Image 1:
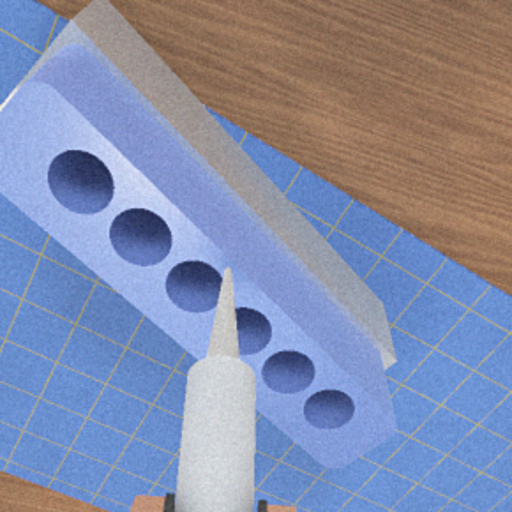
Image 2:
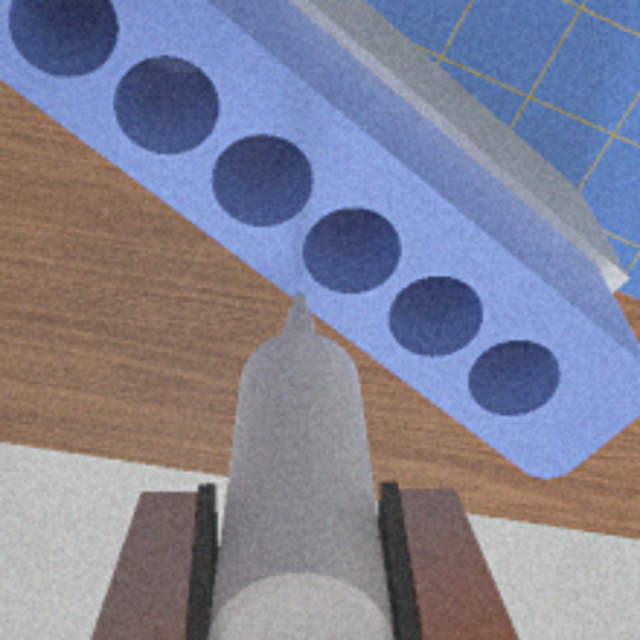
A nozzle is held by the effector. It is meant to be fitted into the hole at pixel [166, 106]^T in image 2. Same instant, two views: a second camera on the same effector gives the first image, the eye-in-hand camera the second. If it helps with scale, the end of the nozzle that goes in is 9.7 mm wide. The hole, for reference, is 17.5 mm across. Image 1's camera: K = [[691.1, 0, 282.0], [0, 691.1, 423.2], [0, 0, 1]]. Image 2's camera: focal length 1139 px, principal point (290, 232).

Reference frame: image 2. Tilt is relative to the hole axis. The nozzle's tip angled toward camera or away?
away
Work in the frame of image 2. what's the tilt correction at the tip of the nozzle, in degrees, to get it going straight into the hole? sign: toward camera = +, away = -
+13°
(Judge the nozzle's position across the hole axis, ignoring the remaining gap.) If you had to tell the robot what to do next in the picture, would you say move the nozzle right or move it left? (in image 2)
I'd say move it left.
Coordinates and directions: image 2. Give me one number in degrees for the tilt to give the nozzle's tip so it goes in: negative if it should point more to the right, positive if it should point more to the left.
+2°
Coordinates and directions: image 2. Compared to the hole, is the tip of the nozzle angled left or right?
Right.
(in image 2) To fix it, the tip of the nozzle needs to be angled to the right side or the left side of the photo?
It needs to be angled to the left side.
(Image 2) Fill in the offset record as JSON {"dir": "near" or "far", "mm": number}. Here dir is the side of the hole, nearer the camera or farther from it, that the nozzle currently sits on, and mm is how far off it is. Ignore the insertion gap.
{"dir": "far", "mm": 33.9}
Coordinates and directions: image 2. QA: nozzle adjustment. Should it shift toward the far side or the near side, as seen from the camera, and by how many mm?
Near side, 33.9 mm
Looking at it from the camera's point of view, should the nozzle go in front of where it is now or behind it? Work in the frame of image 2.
front
